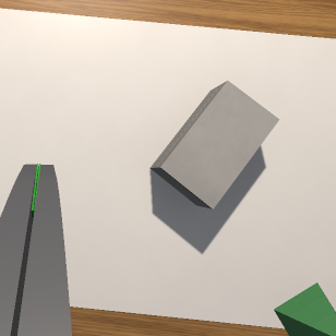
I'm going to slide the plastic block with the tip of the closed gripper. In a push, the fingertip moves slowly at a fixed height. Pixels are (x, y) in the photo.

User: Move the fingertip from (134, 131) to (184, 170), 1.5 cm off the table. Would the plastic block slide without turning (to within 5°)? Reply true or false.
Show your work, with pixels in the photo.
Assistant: In the photo, it goes mostly right.
The center of mass is at (211, 144).
The push's line passes below the center of mass.
Pushing right, below the center of mass, turns it counterclockwise.
Answer: false
